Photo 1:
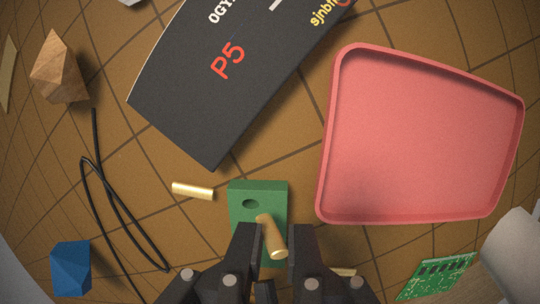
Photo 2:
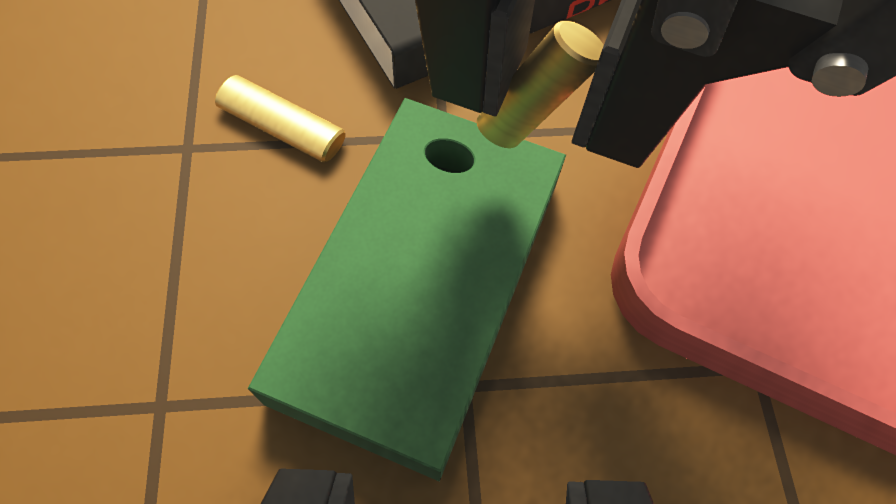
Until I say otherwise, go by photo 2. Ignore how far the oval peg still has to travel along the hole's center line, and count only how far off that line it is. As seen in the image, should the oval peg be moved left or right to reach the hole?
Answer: Left
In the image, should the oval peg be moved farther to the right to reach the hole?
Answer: No
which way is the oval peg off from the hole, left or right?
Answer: right
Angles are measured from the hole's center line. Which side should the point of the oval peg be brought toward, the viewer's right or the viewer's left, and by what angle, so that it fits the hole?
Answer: The viewer's right, 19°
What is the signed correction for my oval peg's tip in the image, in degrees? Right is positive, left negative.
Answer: 19°
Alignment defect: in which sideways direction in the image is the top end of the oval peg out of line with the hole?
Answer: Right
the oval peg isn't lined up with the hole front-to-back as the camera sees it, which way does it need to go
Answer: back, away from the camera
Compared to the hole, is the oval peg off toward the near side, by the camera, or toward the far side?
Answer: Toward the near side, 2 mm.
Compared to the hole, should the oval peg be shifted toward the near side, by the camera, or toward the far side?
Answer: Toward the far side, 2 mm.
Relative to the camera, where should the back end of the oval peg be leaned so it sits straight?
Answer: Away from the camera
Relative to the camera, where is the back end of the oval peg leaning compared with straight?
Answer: Toward the camera
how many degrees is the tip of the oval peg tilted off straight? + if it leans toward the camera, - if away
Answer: -6°
